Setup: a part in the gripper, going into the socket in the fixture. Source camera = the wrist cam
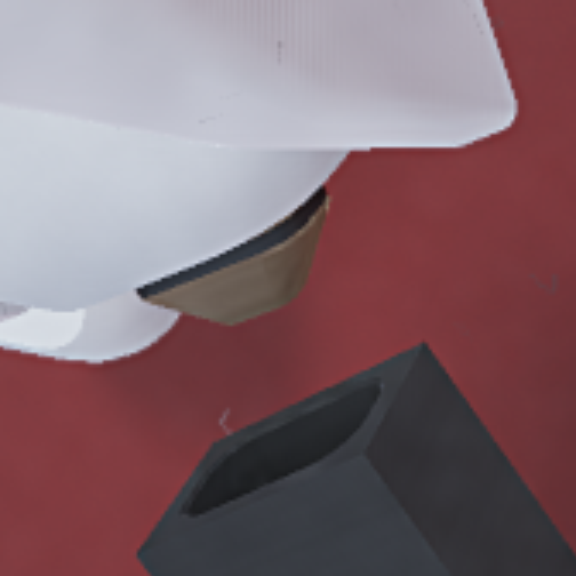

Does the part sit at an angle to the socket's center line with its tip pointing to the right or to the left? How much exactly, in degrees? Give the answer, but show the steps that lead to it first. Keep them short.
Tip at [266, 303]
10 mm back along its center line: [199, 189]
If it were straight, that would be at [189, 194]
The difference has a component of 11.4 px to the right
At about 13.64 px/mm, that's 11.4 / 13.64 = 0.8 mm
Its back end leans asin(0.8 / 10) = 5° that way, so its tip points to the left
Answer: Left, 5°
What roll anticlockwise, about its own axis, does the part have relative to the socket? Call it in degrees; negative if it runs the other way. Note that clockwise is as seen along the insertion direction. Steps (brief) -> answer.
Across its tip, its midline runs from [232, 315] to [301, 290]
Matched to the socket, that would run from [232, 316] to [302, 289]
So it's rolled about 2° clockwise
Answer: -2
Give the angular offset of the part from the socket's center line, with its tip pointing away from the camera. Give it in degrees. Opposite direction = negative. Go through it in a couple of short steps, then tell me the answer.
If it were straight, the part would be seen about 78° from end-on
It's seen about 75° from end-on
Its back end leans 78 - 75 = 3° nearer to the camera, so its tip points further from the camera
Answer: 3
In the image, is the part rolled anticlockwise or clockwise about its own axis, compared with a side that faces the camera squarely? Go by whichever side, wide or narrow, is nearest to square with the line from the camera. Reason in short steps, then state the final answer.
Across its tip, its midline runs from [232, 315] to [301, 290]
Square to the camera, that would run from [229, 325] to [304, 280]
So it's rolled about 35° clockwise
Answer: Clockwise
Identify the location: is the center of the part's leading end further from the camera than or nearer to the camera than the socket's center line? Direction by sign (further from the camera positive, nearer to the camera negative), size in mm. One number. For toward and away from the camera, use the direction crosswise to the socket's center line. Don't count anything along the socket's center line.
9.4
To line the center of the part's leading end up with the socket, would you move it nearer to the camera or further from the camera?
Nearer
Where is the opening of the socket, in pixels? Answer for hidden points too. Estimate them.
[280, 447]
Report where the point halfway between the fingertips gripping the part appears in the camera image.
[191, 126]
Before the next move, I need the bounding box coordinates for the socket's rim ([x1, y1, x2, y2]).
[184, 380, 380, 514]
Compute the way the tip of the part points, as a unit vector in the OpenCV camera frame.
[0.50, 0.85, 0.16]
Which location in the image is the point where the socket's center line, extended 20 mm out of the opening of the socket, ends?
[111, 213]
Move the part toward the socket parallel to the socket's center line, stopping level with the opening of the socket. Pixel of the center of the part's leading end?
[318, 374]
